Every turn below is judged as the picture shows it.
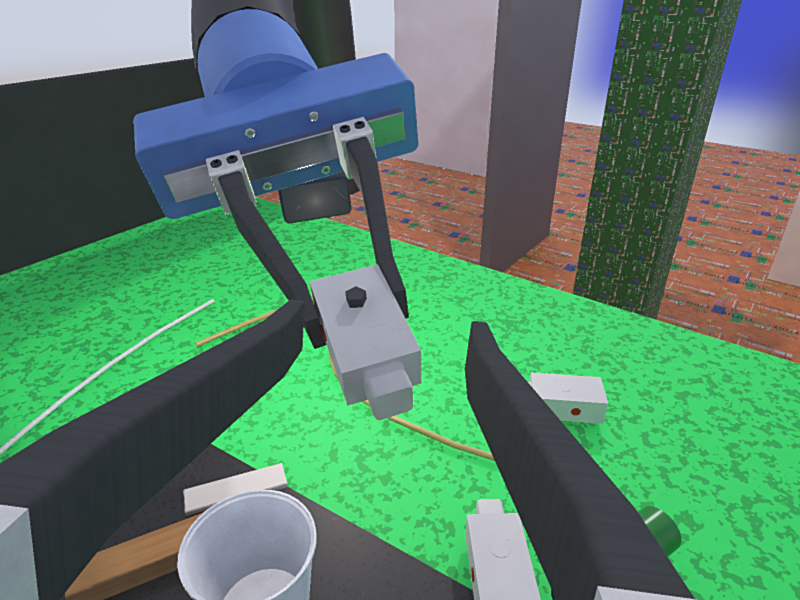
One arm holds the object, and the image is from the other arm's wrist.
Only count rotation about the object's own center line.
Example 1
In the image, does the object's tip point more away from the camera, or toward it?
Toward
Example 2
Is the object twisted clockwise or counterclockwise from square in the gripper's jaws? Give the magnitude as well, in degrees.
Clockwise, 4°
